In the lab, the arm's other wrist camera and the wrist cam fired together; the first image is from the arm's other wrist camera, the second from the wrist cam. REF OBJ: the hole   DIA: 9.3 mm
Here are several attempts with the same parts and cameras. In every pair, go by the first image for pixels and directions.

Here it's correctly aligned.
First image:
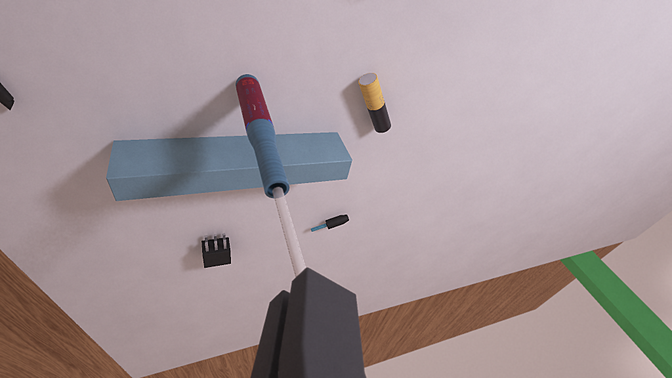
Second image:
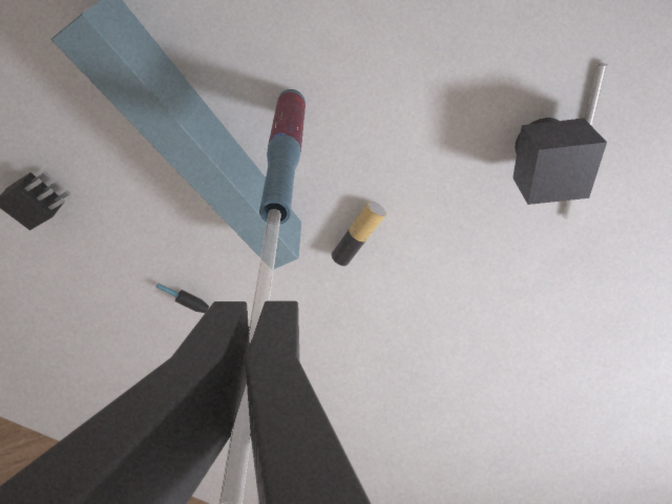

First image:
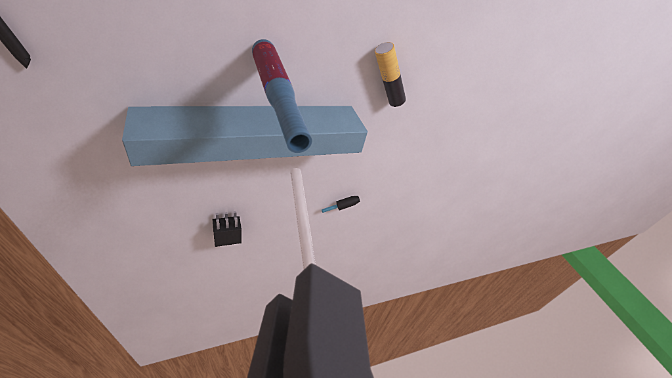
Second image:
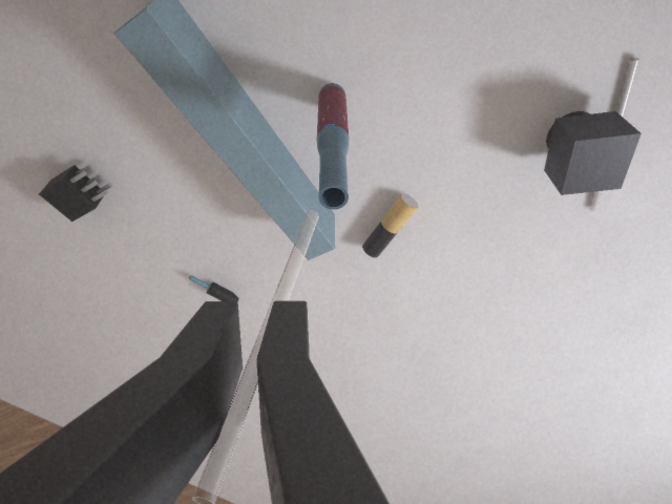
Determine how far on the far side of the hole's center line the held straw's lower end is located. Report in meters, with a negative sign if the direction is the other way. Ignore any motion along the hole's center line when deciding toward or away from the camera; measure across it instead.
+0.0051

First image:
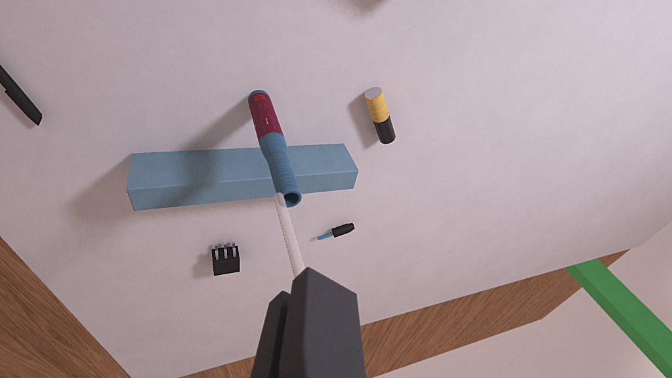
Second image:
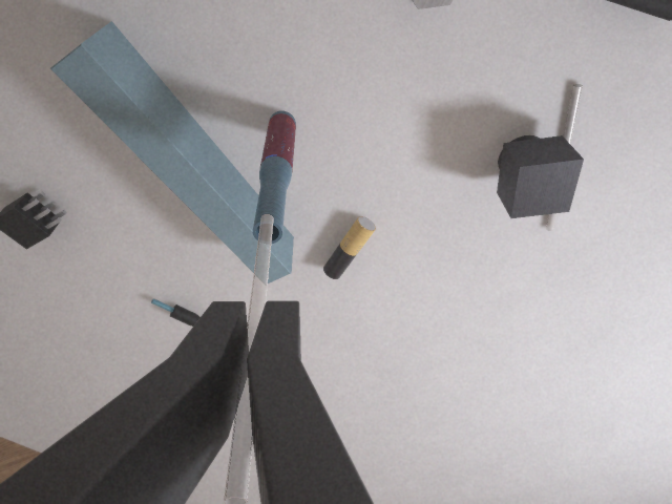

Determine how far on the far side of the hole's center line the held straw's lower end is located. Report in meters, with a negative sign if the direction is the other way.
-0.0063

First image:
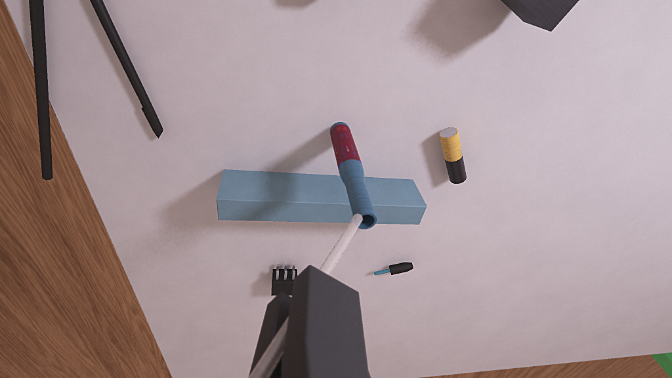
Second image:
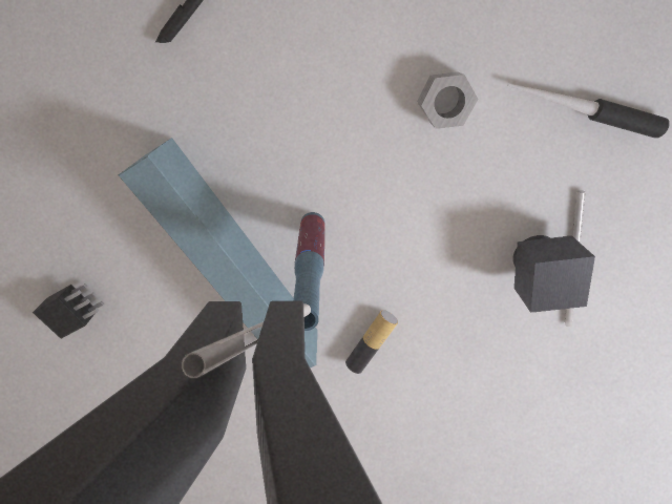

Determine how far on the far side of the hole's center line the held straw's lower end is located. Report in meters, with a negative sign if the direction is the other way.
-0.0052
